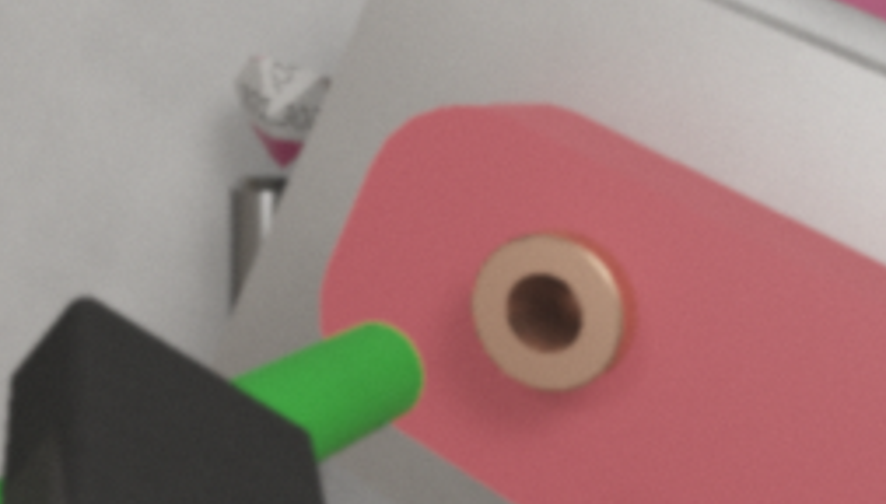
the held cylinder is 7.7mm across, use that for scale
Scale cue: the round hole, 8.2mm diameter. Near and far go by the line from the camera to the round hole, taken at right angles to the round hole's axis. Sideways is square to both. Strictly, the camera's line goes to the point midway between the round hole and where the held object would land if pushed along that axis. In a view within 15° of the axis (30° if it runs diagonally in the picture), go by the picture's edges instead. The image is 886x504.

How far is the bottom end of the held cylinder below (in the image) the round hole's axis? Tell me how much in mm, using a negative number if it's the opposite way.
-1
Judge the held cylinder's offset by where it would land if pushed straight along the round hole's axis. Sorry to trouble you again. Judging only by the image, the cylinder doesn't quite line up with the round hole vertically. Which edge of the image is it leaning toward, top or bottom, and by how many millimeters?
Top, 1 mm
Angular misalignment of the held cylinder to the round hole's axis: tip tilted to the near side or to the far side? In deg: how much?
near side, 4°
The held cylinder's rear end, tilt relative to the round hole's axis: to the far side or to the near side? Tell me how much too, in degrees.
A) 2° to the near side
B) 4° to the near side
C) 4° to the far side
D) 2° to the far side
C
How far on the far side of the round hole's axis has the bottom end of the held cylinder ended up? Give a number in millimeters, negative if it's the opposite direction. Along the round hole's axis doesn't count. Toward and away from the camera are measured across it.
0
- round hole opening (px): [544, 312]
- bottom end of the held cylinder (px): [378, 370]
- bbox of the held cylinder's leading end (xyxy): [335, 322, 423, 420]
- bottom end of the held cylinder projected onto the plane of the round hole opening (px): [536, 305]
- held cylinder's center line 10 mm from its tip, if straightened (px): [330, 391]
